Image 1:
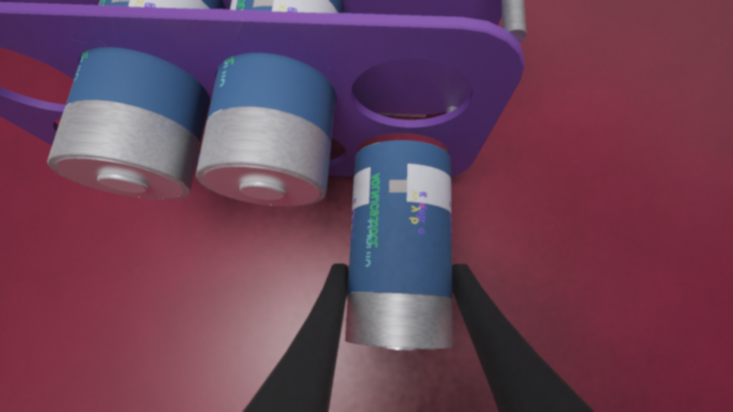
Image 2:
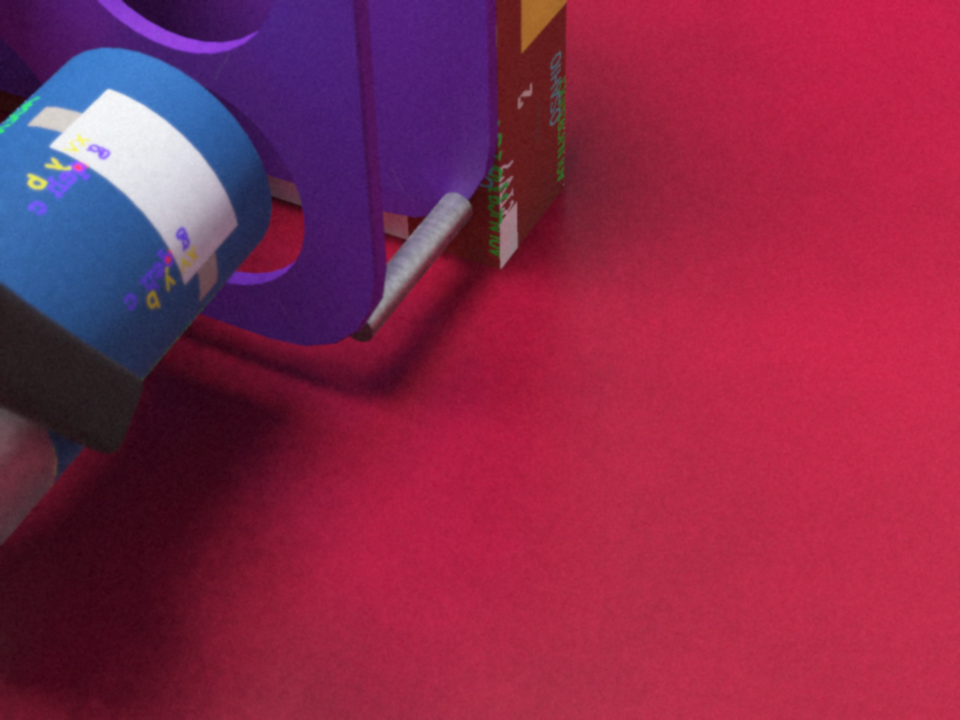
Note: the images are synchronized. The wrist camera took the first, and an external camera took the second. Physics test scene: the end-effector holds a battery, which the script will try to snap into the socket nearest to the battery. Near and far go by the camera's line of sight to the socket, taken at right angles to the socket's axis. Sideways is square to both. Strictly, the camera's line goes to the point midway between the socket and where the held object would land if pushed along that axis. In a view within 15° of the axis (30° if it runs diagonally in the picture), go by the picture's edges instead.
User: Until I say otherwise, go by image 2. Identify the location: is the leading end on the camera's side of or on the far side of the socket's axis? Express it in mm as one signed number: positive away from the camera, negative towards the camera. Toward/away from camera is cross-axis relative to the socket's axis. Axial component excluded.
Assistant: -5.6
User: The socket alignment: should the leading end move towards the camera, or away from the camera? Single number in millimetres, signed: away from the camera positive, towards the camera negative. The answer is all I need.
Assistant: +5.6
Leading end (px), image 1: [402, 159]
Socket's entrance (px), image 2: [195, 181]
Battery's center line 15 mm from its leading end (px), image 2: [94, 228]
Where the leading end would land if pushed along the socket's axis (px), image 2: [185, 134]
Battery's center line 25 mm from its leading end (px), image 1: [400, 229]
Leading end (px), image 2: [161, 157]
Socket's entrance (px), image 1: [402, 154]
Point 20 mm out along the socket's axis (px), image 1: [400, 206]
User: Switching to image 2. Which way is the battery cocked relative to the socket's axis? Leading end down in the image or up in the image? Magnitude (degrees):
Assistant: 2 deg up
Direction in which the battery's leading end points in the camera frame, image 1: [0.05, -0.96, 0.27]
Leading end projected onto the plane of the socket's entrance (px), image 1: [402, 145]
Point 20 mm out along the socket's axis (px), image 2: [105, 270]
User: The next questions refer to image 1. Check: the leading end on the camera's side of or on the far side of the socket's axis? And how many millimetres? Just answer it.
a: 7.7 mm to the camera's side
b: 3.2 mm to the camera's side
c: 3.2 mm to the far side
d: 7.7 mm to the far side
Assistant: a
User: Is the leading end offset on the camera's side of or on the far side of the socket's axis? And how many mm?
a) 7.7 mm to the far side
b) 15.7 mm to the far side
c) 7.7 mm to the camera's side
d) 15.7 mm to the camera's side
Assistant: c
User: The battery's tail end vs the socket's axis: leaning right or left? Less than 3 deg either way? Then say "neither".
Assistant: neither
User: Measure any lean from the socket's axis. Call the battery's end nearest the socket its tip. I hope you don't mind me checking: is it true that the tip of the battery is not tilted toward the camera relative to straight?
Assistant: No
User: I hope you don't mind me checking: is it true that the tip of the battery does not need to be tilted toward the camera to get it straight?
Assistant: Yes
